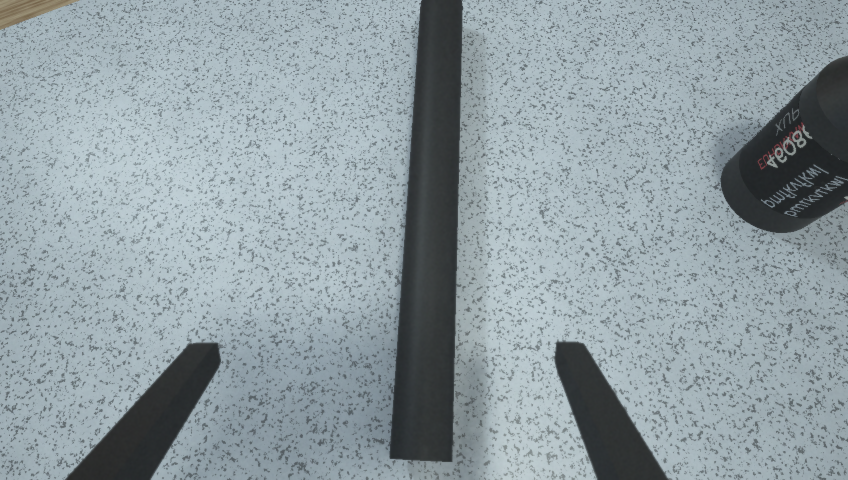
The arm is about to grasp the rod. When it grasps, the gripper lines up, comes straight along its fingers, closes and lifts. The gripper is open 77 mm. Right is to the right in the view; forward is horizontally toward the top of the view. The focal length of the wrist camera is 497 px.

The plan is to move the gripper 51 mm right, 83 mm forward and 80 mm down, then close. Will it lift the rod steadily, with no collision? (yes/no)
no

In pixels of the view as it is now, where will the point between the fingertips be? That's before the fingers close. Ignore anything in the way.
(521, 196)

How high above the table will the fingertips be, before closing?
7 mm

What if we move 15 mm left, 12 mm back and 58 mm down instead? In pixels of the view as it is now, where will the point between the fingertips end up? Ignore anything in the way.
(354, 421)

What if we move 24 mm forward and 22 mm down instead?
(395, 280)
